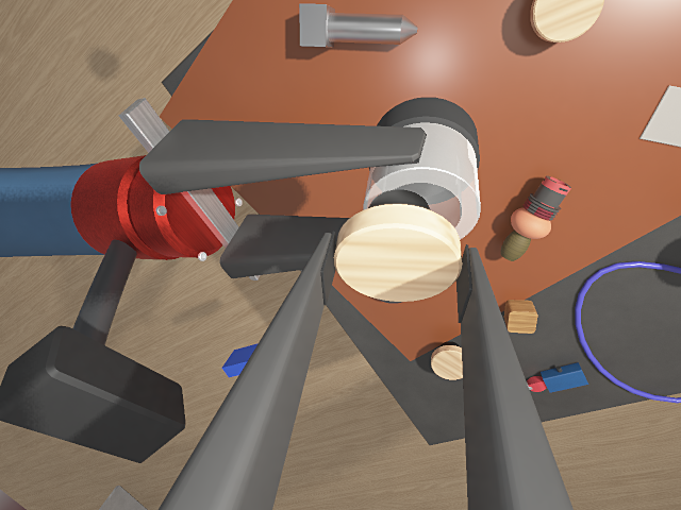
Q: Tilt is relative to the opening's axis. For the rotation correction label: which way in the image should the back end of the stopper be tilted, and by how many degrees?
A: Left, 2°
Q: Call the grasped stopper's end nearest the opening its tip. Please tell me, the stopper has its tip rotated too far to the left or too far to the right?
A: Too far to the left.
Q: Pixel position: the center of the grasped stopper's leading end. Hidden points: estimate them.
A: (398, 212)
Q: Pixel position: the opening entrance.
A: (419, 213)
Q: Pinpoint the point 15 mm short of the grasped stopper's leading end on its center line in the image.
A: (397, 241)
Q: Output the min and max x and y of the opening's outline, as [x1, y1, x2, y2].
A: [379, 182, 462, 240]
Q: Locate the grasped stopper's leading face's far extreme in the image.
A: (397, 232)
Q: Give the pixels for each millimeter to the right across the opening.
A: 2.7
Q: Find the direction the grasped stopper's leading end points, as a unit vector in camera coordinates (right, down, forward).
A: [0.14, -0.77, 0.62]
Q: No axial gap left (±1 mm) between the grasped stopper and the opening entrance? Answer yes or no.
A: yes
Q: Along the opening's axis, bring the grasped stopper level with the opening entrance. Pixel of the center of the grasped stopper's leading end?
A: (398, 211)
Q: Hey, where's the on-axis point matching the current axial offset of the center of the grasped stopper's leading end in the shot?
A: (419, 214)
